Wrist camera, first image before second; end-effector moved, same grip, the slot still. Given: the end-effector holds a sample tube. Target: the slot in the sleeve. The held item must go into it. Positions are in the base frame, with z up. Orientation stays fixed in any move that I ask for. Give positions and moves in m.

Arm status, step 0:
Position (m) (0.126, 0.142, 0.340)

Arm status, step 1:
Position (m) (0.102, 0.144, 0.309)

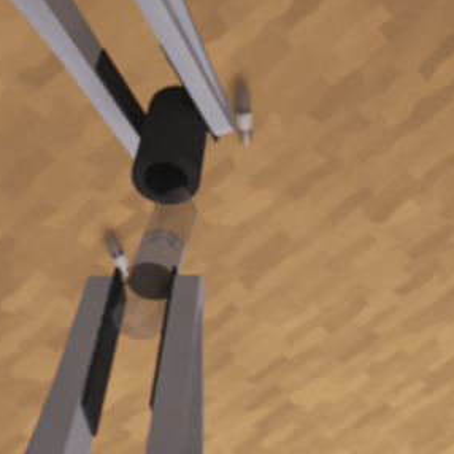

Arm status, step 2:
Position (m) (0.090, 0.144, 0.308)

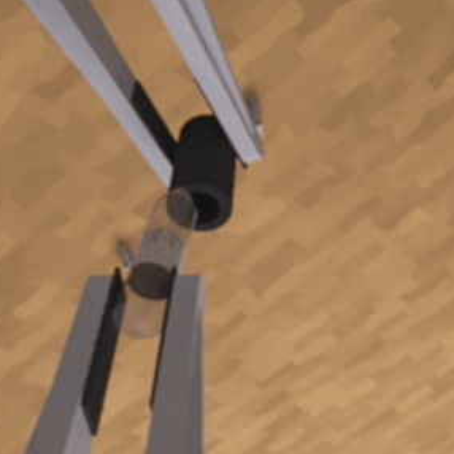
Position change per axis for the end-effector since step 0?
(-0.036, 0.002, -0.032)

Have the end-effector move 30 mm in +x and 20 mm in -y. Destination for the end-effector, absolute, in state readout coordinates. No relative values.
(0.120, 0.124, 0.308)
